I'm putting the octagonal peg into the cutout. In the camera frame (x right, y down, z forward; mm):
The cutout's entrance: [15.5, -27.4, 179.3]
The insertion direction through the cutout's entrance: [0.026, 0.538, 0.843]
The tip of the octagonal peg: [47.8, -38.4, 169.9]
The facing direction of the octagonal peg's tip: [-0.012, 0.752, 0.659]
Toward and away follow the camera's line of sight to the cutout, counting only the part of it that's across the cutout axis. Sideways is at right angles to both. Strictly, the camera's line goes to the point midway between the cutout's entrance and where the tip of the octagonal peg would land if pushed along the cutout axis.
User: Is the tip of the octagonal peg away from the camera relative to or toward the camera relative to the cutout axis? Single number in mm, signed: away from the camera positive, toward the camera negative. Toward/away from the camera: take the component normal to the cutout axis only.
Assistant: +11.6
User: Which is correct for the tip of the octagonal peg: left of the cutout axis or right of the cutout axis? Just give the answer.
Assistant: right
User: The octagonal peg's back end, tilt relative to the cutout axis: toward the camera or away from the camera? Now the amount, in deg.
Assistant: away, 16°
